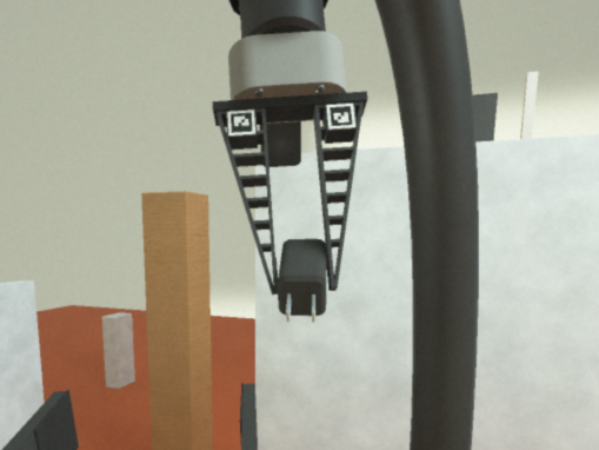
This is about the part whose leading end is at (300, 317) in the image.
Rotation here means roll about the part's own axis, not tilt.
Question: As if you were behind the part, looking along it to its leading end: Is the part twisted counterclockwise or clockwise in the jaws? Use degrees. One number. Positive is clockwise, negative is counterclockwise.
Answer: +0.4
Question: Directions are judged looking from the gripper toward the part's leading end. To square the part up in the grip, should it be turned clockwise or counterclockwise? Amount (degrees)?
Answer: Counterclockwise, 0.4 deg
